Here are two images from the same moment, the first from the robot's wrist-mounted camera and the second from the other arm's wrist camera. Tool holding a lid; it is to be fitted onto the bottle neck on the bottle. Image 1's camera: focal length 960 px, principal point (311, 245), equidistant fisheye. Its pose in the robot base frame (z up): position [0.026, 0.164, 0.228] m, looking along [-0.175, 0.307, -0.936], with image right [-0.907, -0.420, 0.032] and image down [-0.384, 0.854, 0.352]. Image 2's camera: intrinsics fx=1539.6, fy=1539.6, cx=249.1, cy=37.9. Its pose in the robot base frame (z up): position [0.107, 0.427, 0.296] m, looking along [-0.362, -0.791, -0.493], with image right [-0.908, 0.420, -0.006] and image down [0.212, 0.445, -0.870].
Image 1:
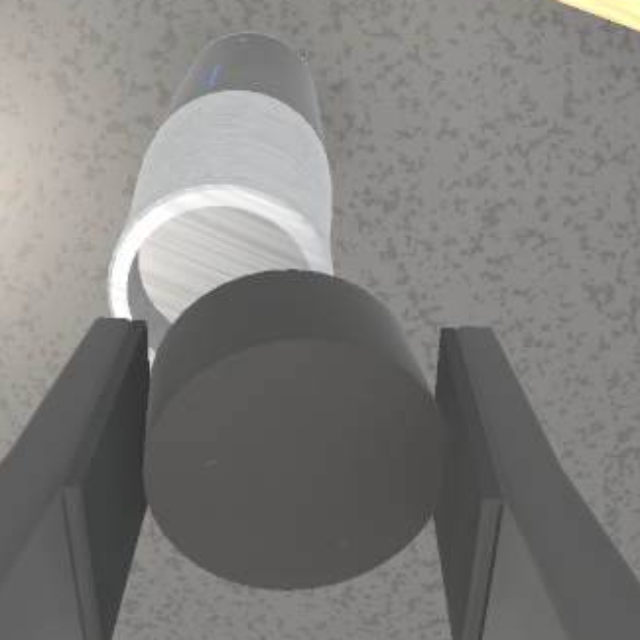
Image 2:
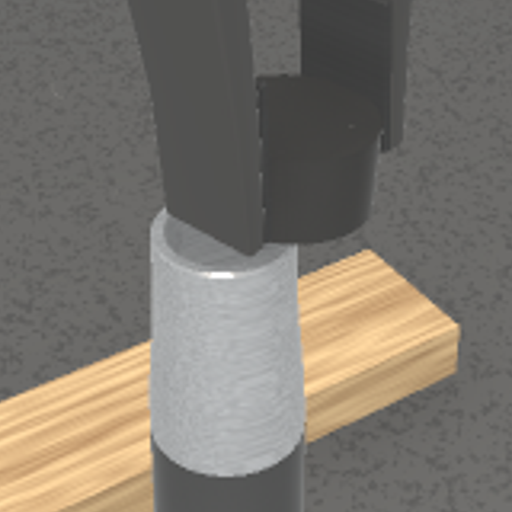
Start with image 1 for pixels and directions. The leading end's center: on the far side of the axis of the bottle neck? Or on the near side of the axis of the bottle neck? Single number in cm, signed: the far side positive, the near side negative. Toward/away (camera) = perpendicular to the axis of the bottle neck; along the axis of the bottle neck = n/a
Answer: 0.88
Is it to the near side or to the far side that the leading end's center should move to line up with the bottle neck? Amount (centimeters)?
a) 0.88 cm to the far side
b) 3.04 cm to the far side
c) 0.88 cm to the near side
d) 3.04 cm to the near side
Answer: c
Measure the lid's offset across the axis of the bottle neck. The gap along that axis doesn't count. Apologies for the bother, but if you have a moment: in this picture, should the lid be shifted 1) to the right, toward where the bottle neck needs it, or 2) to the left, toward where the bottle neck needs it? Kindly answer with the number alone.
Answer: 2
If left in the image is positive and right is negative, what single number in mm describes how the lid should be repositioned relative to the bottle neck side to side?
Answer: +8.3 mm
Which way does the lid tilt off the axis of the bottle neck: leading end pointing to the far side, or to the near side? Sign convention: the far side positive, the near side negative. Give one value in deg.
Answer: -1
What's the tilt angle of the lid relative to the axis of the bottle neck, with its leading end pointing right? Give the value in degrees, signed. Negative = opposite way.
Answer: -5
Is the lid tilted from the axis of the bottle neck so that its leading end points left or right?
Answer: Left
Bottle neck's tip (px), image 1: (220, 295)
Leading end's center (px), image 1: (283, 391)
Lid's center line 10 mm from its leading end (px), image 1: (291, 436)
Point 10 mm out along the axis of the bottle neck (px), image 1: (215, 331)
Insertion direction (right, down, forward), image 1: [-0.03, -0.35, 0.94]
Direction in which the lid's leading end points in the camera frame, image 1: [-0.11, -0.36, 0.92]
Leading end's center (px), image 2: (288, 197)
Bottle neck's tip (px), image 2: (224, 229)
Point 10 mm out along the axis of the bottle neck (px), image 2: (223, 185)
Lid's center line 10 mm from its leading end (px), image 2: (291, 151)
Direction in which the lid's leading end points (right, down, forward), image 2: [-0.06, 0.89, 0.45]
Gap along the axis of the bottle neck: 0.75 cm
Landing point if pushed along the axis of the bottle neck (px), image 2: (287, 229)
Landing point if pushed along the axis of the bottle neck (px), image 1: (283, 362)
